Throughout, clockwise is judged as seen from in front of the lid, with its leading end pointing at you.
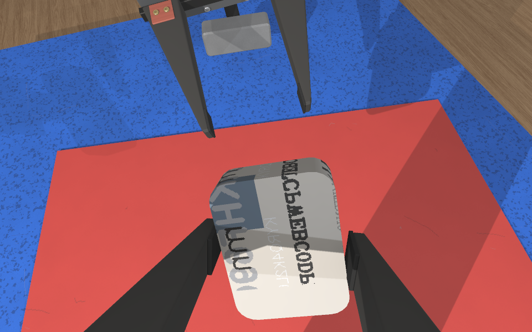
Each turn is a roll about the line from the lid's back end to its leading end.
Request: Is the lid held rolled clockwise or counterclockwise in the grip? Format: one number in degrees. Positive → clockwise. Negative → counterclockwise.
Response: 14
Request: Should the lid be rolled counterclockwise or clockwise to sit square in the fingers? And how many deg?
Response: 14° counterclockwise
